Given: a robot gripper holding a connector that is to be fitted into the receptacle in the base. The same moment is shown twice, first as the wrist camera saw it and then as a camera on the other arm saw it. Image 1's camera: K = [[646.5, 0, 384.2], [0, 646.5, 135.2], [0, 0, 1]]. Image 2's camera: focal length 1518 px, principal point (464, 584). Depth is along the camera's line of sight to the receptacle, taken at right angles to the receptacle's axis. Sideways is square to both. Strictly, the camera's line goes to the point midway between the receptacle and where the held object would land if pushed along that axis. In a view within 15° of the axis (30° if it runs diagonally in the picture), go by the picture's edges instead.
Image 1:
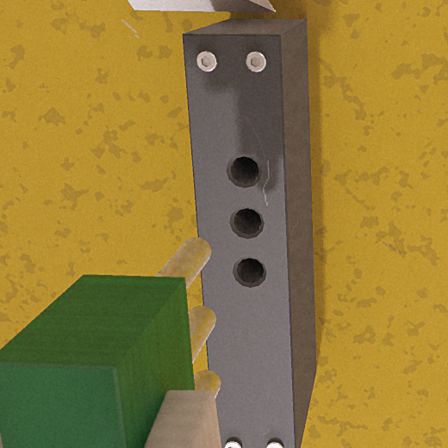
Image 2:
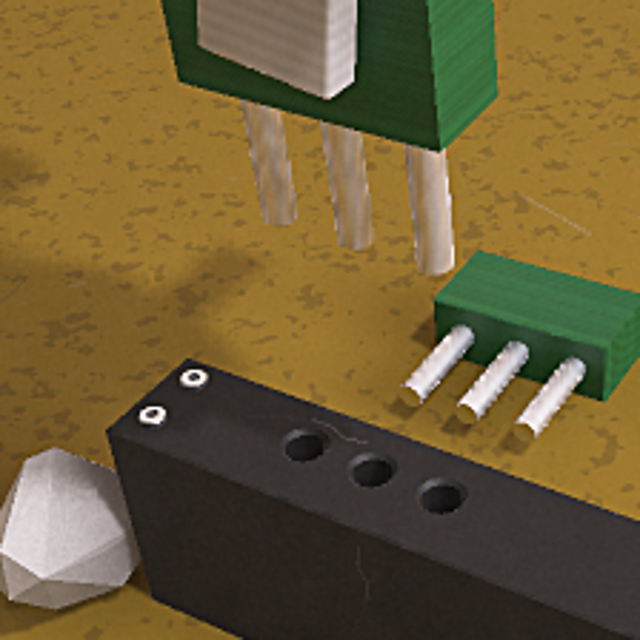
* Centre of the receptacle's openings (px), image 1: (246, 222)
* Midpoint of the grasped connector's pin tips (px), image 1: (202, 318)
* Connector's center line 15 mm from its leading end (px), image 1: (166, 374)
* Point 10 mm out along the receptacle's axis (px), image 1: (235, 241)
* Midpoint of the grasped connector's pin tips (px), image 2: (356, 239)
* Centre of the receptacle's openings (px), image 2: (372, 469)
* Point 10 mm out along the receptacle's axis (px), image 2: (365, 417)
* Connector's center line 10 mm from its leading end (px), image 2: (347, 171)
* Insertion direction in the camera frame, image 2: [0.04, 0.69, 0.72]
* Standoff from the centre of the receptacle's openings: 38.9 mm
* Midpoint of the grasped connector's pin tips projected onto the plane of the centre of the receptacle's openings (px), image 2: (381, 464)
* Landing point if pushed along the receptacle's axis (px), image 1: (254, 225)
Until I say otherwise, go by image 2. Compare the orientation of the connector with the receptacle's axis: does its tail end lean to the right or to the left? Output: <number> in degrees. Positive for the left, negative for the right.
1
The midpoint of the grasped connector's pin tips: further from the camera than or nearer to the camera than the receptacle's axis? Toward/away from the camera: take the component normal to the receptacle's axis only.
Further
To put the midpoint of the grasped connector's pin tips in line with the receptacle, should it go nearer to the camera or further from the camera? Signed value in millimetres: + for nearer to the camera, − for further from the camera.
0.9
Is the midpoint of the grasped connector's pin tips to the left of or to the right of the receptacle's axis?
Right
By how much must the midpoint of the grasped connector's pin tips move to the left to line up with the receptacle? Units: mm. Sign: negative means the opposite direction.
1.5
